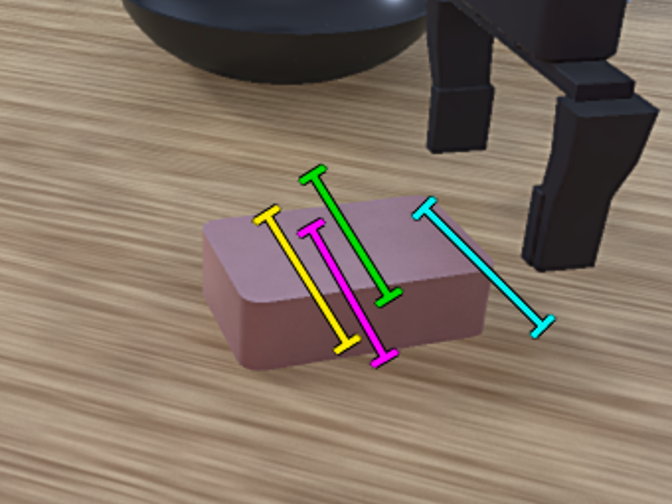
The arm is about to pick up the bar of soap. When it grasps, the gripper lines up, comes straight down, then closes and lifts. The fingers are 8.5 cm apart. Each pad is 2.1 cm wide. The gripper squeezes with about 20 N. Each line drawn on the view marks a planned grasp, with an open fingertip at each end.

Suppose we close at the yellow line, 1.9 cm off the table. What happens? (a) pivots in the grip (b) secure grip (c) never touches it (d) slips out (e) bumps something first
b
